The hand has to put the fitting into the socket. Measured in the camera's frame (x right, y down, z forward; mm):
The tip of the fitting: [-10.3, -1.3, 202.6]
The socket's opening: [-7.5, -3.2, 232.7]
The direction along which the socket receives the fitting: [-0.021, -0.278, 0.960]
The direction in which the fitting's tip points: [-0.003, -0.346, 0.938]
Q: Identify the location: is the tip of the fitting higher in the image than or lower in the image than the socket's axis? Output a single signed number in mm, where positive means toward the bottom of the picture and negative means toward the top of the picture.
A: -7
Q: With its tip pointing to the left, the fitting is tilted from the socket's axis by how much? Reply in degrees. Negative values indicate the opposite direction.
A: -1
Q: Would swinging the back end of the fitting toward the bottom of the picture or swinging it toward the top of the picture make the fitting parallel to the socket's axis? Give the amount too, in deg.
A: 4 degrees up
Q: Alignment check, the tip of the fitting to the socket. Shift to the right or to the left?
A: Right
